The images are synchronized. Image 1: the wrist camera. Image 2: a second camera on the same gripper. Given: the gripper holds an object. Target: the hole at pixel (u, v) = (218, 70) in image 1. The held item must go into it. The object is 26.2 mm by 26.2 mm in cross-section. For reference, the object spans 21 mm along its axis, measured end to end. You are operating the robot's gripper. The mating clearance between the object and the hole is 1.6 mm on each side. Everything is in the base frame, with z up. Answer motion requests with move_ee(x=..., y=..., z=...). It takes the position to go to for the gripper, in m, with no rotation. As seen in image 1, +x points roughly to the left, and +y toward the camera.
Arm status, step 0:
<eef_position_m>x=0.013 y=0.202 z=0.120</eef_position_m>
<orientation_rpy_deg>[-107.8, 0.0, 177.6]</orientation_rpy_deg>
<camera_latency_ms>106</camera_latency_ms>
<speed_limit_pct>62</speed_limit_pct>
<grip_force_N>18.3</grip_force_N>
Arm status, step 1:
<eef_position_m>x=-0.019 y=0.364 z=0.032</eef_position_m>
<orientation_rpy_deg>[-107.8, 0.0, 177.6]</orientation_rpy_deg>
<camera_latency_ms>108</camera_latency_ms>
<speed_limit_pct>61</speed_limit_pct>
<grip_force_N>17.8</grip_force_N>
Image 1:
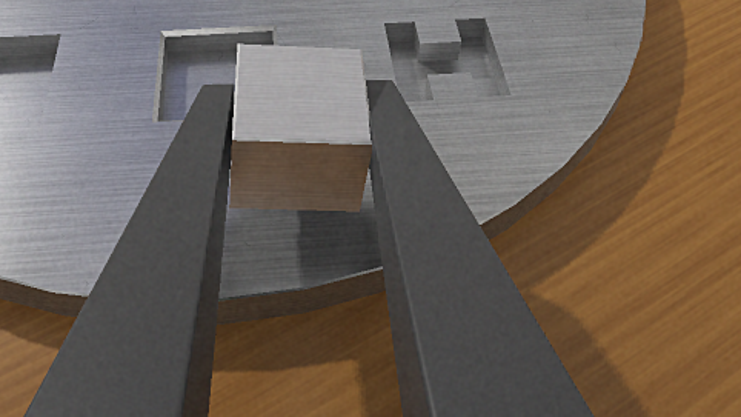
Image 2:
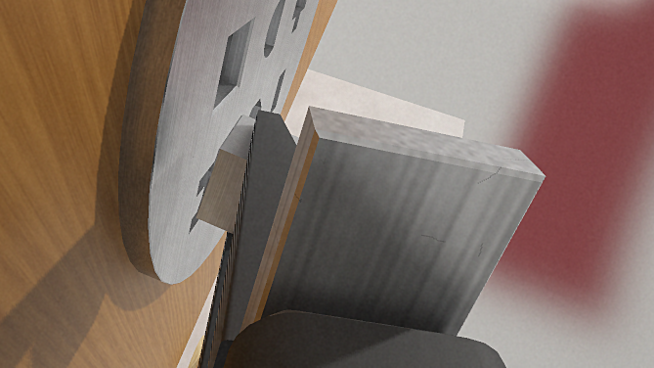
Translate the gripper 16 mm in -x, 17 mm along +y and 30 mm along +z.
move_ee(x=-0.035, y=0.381, z=0.062)
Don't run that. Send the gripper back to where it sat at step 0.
move_ee(x=0.013, y=0.202, z=0.120)
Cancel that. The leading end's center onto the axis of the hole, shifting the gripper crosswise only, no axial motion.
move_ee(x=-0.001, y=0.325, z=0.032)
